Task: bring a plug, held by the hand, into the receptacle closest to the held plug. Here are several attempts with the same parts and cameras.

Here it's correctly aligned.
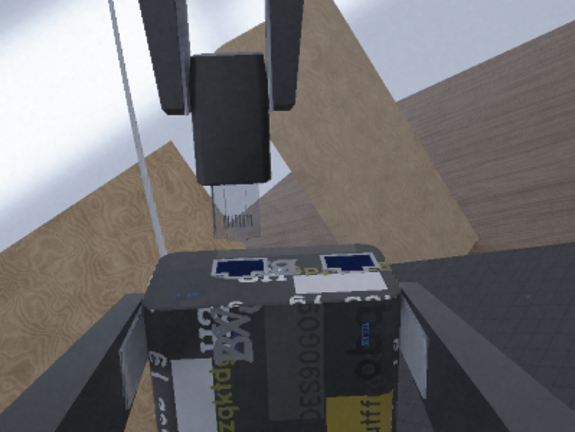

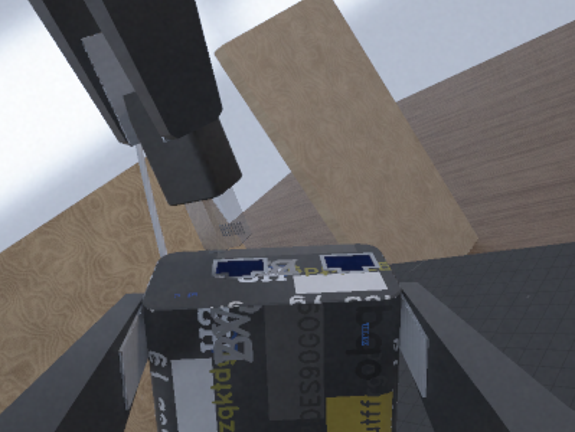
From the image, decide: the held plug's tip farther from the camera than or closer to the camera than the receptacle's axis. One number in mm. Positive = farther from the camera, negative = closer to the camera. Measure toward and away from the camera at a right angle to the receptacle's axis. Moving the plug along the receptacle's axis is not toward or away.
3.5
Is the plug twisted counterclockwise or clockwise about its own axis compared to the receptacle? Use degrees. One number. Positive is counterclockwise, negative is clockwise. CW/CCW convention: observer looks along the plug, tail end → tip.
-31
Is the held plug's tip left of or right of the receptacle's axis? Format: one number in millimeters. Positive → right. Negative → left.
-2.6
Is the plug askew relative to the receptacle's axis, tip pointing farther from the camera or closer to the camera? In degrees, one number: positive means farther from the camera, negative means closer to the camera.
-2
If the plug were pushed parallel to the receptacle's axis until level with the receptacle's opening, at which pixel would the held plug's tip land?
[229, 261]

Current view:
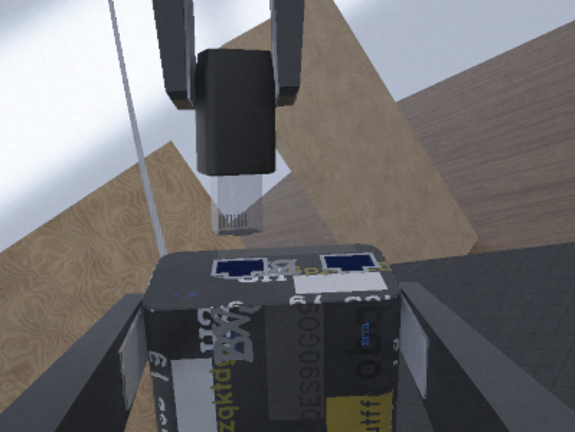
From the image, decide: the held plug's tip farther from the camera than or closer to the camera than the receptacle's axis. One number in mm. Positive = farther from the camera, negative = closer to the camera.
0.0
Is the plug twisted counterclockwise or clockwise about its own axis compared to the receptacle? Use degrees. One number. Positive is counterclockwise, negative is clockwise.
20
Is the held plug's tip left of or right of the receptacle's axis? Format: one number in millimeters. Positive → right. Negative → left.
-0.2
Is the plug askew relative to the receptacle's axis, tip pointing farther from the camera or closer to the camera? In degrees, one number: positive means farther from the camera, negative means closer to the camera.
-10
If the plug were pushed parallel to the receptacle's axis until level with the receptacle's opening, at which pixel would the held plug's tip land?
[239, 266]

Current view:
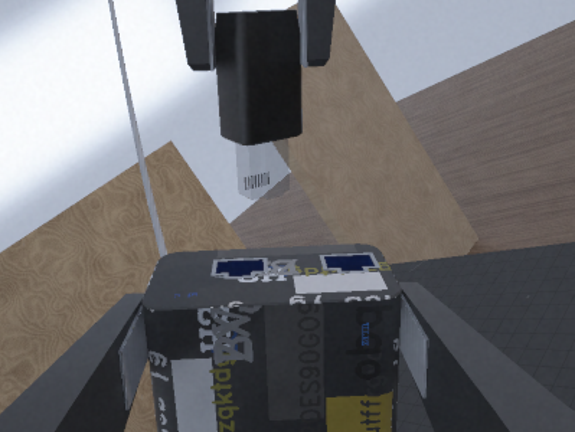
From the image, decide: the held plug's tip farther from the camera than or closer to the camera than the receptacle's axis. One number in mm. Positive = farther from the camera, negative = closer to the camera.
4.8
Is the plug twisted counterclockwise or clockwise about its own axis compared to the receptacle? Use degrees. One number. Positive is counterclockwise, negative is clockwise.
31
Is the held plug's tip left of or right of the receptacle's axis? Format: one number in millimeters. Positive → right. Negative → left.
7.2
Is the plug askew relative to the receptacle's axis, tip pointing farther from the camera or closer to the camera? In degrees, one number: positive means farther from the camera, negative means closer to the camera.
3
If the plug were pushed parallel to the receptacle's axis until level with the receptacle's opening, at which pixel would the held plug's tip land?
[266, 257]

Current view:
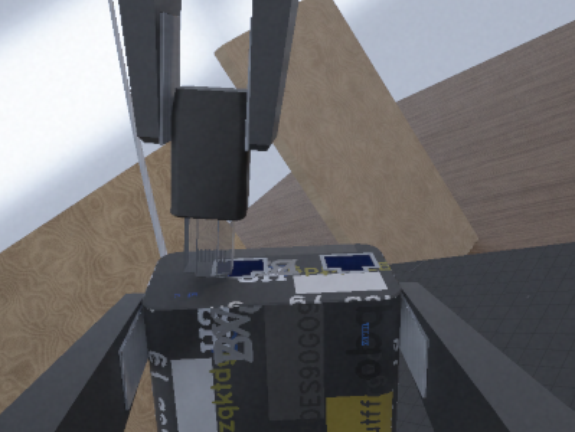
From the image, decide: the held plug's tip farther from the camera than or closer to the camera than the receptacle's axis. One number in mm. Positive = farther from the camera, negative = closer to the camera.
-3.7
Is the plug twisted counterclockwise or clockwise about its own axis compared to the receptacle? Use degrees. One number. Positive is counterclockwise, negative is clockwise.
-4
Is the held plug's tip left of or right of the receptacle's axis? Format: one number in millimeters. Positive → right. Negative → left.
-7.9
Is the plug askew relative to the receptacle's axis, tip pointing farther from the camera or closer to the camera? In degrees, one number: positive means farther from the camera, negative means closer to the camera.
-3
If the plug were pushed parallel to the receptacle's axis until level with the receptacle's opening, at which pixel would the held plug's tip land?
[209, 275]

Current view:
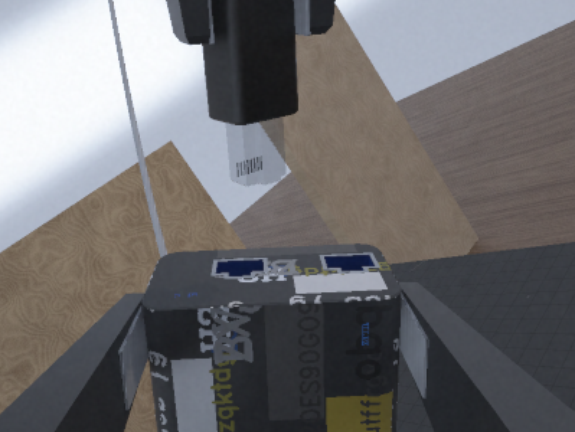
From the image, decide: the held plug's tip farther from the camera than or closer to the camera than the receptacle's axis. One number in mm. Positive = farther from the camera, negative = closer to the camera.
-5.3
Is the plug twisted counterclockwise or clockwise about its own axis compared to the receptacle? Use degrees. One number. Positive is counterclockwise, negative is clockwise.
36
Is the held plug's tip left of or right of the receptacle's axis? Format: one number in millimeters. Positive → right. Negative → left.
5.7
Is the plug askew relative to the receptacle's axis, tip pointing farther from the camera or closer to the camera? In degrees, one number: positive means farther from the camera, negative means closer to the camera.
2
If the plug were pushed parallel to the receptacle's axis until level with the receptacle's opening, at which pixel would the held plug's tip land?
[262, 274]

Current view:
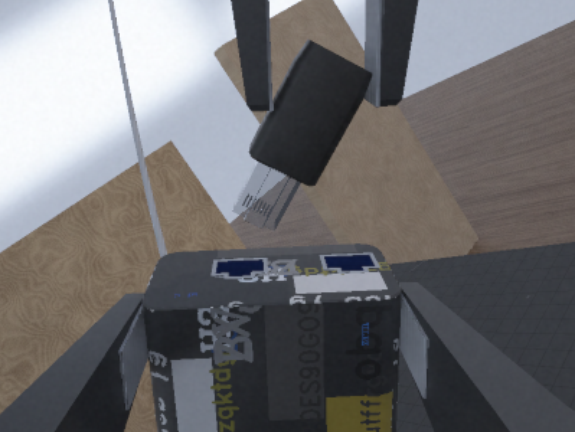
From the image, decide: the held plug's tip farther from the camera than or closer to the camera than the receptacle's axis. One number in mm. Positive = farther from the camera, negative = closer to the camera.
0.1
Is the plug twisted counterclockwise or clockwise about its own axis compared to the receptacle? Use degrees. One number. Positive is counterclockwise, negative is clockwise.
-2
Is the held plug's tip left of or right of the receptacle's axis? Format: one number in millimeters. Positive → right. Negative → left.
4.2
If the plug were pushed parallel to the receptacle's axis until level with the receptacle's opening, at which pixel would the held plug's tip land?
[256, 265]

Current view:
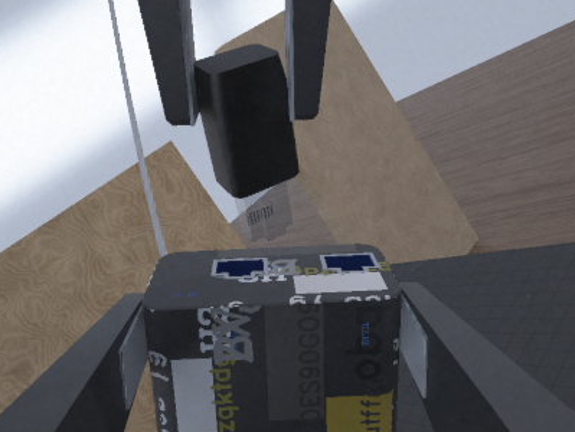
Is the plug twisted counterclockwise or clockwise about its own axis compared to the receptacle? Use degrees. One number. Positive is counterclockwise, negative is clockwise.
26
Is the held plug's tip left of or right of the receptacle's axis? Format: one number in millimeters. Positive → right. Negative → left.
7.5
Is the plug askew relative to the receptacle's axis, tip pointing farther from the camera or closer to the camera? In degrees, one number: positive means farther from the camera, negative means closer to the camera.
14
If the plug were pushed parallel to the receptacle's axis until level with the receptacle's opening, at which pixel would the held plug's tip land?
[268, 264]
